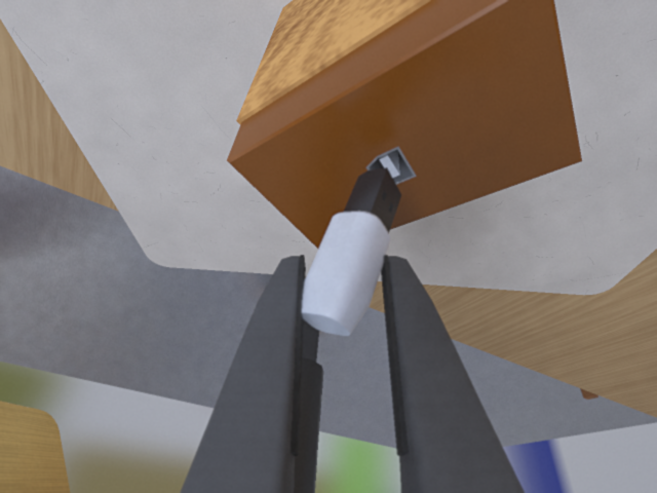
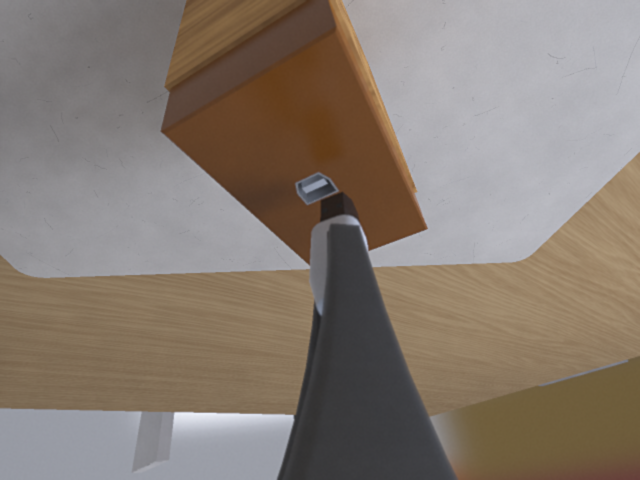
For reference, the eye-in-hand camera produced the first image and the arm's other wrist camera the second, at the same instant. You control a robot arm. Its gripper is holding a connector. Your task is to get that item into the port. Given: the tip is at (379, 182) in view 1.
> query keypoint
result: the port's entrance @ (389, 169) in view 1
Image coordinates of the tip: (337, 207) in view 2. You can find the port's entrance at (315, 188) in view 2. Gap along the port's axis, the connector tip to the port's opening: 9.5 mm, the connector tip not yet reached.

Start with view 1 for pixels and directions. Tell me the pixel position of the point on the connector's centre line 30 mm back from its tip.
(330, 311)

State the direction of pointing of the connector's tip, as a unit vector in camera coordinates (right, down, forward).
[0.35, -0.81, 0.47]

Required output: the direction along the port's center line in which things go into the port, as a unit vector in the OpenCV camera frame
[0.07, -0.77, 0.63]

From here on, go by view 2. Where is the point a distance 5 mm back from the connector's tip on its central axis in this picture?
(338, 218)

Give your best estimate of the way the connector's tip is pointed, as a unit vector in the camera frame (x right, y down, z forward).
[0.01, -0.60, 0.80]

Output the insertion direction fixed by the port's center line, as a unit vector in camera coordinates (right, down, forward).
[-0.12, -0.80, 0.59]

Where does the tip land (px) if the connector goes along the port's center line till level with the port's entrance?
(332, 179)

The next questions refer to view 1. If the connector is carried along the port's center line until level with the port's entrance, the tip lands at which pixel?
(378, 154)

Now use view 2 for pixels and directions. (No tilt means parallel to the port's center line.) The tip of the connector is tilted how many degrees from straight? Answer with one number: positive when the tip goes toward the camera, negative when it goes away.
-18°

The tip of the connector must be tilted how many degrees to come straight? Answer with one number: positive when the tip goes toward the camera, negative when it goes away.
+18°

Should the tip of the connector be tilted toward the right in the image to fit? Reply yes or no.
no

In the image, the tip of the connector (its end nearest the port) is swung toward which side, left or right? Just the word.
right

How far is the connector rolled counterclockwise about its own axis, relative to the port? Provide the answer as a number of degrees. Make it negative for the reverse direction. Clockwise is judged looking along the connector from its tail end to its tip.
-4

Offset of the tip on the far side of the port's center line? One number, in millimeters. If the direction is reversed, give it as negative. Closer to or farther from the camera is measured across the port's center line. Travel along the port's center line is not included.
-2

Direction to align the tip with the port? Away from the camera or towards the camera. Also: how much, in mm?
Away, 2 mm

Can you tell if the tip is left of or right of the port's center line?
Right

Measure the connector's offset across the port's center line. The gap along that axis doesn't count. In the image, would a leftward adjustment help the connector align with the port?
Yes

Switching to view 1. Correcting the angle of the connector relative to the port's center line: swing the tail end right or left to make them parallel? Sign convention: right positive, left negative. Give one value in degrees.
17

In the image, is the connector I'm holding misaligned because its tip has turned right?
Yes
